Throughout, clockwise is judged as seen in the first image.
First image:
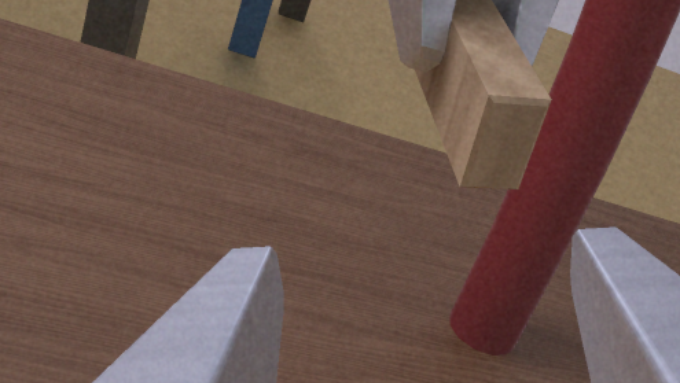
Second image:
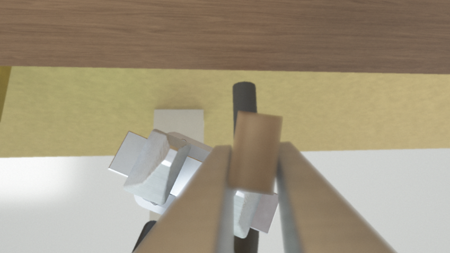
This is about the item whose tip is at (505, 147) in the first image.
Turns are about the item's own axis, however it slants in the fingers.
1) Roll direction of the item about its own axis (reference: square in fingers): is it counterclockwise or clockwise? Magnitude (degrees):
11° counterclockwise
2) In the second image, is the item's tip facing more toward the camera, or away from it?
away
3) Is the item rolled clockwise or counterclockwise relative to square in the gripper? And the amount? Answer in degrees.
11° counterclockwise
